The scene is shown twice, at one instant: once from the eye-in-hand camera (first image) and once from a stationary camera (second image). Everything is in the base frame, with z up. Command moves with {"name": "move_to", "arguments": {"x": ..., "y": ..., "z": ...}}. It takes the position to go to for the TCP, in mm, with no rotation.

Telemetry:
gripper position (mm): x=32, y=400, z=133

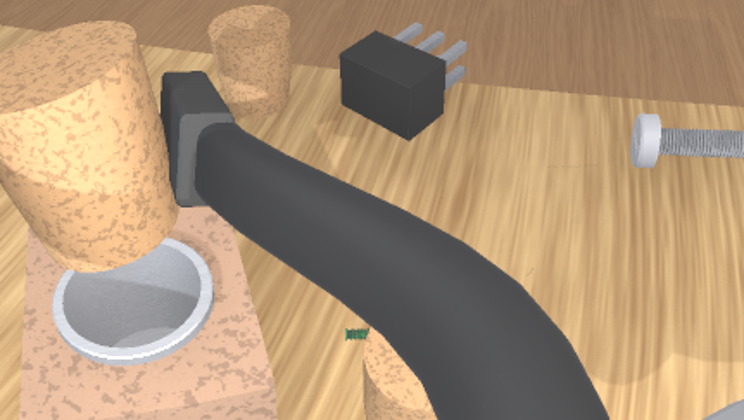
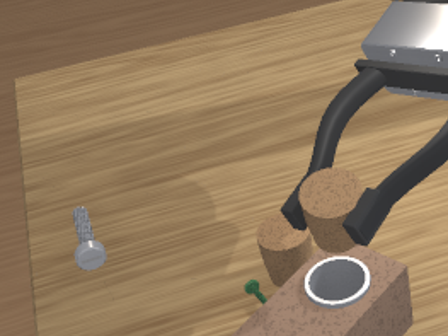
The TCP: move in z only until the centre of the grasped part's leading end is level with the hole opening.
{"name": "move_to", "arguments": {"x": 32, "y": 400, "z": 104}}
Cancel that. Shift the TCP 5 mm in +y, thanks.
{"name": "move_to", "arguments": {"x": 32, "y": 405, "z": 133}}
